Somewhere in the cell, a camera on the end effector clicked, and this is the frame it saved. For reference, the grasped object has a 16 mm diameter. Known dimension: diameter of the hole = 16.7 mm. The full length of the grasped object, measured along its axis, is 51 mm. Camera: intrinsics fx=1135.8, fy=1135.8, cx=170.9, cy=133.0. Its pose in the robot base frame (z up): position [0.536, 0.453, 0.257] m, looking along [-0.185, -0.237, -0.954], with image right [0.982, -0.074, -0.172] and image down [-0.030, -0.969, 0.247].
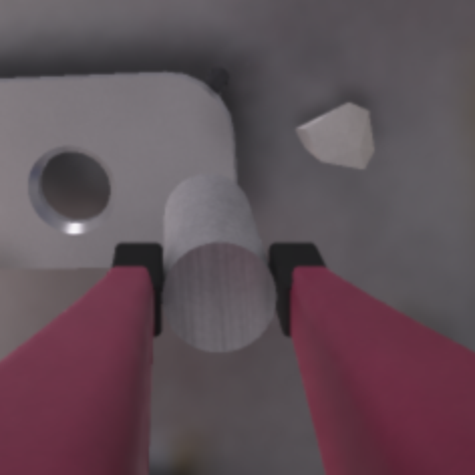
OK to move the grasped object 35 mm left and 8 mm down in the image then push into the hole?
Not yet. Swing the grasped object's back end 10 degrees left and 6 degrees down in the image, pivoting on its tip. Then make that move, and slide it straight in.
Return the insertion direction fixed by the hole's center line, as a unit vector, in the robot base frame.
[0.00, 0.00, -1.00]
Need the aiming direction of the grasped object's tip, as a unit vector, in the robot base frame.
[-0.18, -0.09, -0.98]
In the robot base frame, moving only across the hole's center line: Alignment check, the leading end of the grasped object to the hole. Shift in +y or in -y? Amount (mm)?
-y, 5 mm
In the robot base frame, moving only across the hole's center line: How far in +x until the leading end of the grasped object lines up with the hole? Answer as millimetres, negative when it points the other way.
-36
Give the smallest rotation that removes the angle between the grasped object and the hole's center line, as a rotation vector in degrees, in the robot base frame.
[5, -10, 0]
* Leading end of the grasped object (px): (207, 216)
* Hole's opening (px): (71, 190)
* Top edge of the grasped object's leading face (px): (207, 173)
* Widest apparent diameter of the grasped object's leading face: 86 px
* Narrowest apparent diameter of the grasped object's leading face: 84 px
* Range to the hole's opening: 25.3 cm
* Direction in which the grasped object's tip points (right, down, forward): [0.00, -0.15, 0.99]
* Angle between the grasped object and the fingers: 0 degrees
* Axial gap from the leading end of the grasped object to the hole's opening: 36 mm
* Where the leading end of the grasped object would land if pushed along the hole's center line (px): (231, 163)
